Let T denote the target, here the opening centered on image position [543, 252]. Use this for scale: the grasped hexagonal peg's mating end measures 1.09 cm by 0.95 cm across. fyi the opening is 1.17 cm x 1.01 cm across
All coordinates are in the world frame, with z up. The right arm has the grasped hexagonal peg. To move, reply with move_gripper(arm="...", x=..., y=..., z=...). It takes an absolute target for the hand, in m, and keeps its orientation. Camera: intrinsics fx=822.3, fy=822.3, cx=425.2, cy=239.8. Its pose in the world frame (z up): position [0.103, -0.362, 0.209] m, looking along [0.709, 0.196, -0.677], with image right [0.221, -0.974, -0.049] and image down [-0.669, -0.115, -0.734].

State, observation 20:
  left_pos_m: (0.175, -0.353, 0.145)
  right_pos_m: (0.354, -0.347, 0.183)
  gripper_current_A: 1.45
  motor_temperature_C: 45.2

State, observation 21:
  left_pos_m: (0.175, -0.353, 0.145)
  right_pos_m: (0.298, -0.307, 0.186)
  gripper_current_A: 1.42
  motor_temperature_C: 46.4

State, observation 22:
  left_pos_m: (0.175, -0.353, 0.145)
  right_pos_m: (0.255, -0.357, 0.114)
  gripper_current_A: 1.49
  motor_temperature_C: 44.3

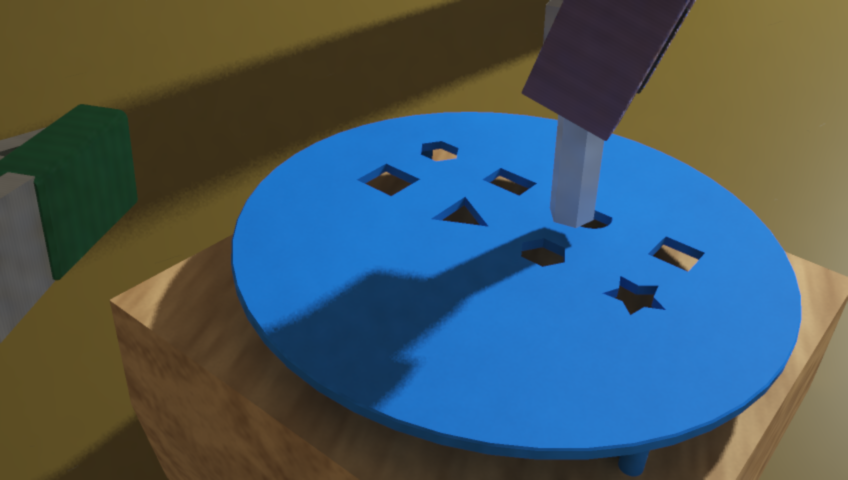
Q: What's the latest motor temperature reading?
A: 44.3 C
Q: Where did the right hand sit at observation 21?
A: (0.298, -0.307, 0.186)
